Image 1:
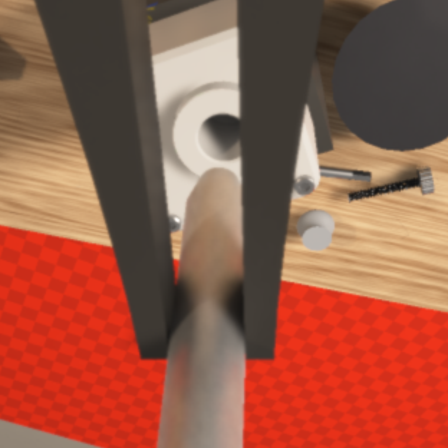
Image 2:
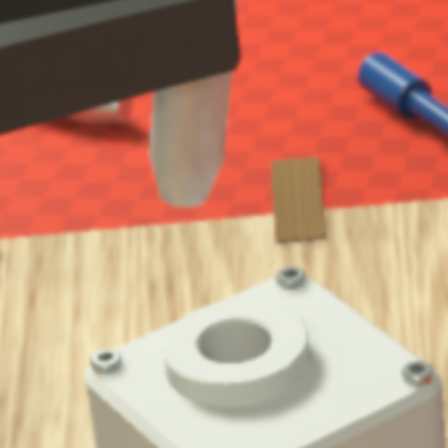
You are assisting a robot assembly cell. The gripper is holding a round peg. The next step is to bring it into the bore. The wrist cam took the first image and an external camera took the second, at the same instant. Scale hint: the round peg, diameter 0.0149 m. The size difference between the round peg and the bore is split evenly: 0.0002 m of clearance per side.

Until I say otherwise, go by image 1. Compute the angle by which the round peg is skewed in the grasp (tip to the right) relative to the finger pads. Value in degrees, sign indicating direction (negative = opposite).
0
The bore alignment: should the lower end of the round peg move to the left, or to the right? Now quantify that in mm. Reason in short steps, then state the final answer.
Tip at (219, 182), bore at (223, 139)
Gap along the axis ≈ 36.4 mm
Pushed straight in, it lands at (225, 117)
Its miss has a component of 0.0 px to the right
Scale that way ≈ 3.47 px/mm
Offset = 0.0 / 3.47 = 0.0 mm
Answer: 0.0 mm
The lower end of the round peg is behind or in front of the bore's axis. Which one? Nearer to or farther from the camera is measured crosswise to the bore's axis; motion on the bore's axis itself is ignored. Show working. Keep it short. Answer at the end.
Image 1: tip at (219, 182), bore at (223, 139)
Image 2: tip at (183, 195), bore at (235, 340)
Let g be the gap along the axis, d the offset away from image 1's camera, and s the offset to the right in image 1
s ≈ 0.0 mm
In image 1 it looks 10.4 mm out along the axis: 0.45 g + 0.89 d = 10.4
In image 2 it looks 29.7 mm out along the axis: 0.82 g + 0.04 d + 0.57 s = 29.7
Solving: g = 36.6 mm, d = -6.8 mm
Answer: in front
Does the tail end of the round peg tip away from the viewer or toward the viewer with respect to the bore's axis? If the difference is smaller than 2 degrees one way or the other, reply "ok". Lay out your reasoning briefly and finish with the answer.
If it were straight, the round peg would be seen about 31° from end-on
It's seen about 41° from end-on
Its tail end leans 41 - 31 = 10° away from the viewer, so its tip points toward the viewer
Answer: away
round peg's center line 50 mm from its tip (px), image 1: (207, 351)
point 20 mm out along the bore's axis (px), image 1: (220, 173)
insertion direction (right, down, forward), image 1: [0.00, -0.65, 0.76]
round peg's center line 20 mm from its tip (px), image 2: (190, 106)
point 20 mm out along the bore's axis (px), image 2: (225, 258)
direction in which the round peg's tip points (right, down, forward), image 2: [-0.09, 0.90, 0.44]
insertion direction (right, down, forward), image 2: [0.08, 0.88, 0.47]
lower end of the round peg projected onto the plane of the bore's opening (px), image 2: (202, 345)
